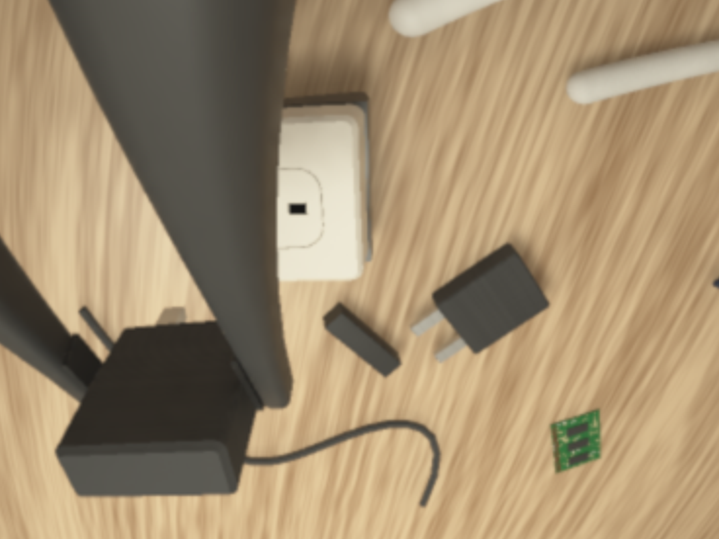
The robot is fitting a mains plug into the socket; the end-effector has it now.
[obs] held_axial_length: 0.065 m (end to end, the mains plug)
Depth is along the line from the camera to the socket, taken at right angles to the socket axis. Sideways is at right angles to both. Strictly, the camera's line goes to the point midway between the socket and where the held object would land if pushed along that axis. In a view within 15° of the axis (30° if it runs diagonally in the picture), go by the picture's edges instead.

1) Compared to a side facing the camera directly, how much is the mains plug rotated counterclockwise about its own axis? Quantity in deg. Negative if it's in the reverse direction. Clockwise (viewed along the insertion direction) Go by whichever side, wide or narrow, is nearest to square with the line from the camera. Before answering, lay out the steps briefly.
Across its tip, its midline runs from [166, 312] to [260, 305]
Square to the camera, that would run from [167, 288] to [256, 329]
So it's rolled about 33° counterclockwise
Final answer: 33

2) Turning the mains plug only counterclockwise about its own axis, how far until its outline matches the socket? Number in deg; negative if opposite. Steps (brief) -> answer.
Across its tip, its midline runs from [166, 312] to [260, 305]
Matched to the socket, that would run from [166, 312] to [260, 305]
So it's rolled about 0°
Final answer: 0

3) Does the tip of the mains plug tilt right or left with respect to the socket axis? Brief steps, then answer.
Tip at [212, 309]
50 mm back along its center line: [160, 427]
If it were straight, that would be at [148, 427]
The difference has a component of 10.0 px right
At about 4.42 px/mm, that's 10.0 / 4.42 = 2.3 mm
Its back end leans asin(2.3 / 50) = 3° that way, so its tip points left
Final answer: Left

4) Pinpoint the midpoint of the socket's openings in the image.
[269, 210]

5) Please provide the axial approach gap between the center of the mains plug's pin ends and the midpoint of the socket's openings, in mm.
74.4

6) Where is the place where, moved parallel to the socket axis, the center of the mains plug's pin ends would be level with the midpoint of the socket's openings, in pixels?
[272, 211]

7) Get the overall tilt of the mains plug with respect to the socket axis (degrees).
3
